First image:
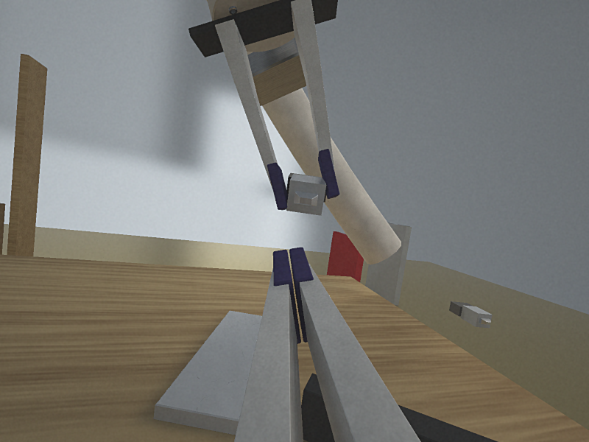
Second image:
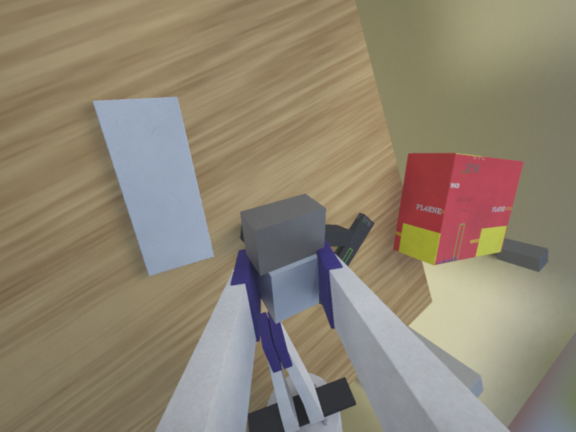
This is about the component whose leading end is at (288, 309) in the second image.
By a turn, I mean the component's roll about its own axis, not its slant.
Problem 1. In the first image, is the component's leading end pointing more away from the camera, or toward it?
toward
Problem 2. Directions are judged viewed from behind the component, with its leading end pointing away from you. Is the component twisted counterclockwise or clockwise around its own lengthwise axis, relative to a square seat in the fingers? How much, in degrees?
counterclockwise, 22 degrees
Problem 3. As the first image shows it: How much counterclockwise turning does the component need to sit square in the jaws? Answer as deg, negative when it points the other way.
22
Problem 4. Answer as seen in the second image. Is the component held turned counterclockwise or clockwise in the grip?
counterclockwise
